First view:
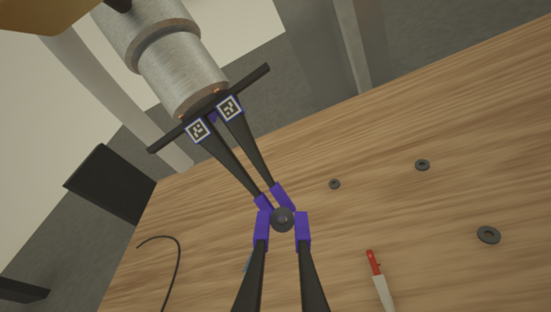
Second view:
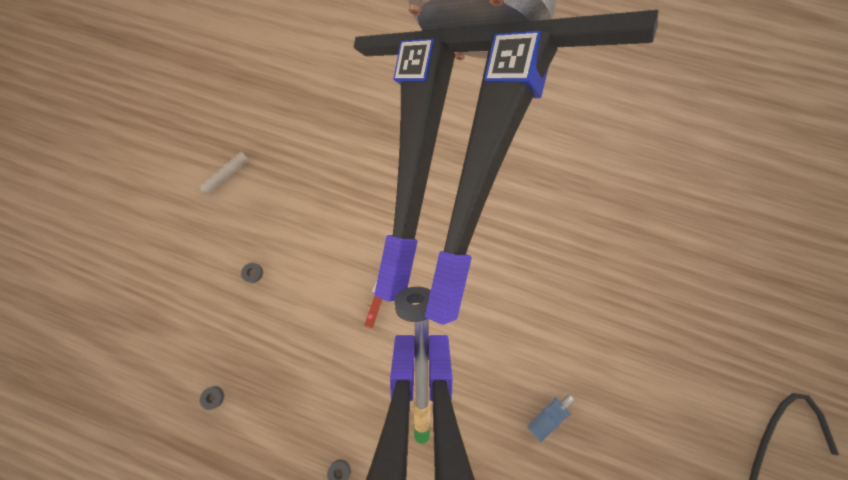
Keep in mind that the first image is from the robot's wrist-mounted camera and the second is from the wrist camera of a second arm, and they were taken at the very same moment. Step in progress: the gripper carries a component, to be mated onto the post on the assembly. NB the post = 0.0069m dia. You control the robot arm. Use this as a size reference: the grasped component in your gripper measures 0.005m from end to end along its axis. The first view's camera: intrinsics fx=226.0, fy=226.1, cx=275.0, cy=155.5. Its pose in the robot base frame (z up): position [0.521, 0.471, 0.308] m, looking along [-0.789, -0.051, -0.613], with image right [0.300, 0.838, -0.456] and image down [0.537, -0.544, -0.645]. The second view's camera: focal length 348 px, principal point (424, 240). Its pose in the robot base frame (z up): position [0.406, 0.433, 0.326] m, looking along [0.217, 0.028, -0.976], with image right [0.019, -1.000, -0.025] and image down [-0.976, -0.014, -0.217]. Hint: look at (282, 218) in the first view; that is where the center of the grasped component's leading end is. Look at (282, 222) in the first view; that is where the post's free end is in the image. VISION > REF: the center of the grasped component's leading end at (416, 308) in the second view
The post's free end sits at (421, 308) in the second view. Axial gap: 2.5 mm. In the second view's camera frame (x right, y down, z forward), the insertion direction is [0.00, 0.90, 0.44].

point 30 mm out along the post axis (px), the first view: (281, 237)
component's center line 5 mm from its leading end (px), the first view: (282, 220)
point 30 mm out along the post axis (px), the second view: (421, 250)
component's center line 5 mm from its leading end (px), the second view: (415, 299)
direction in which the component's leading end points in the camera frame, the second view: [0.04, 0.88, 0.47]
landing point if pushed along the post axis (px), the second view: (416, 313)
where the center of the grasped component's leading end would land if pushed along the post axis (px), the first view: (282, 217)
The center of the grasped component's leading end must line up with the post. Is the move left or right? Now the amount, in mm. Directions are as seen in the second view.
2.5 mm right
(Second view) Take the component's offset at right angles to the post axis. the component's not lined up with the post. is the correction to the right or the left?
to the right
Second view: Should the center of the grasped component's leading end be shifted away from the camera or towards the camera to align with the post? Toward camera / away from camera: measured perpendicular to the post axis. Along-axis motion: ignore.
away
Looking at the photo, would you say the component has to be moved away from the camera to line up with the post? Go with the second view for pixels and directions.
Yes
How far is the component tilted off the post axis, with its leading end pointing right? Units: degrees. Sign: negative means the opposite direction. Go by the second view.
2.2
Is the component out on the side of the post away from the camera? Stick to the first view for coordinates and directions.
No
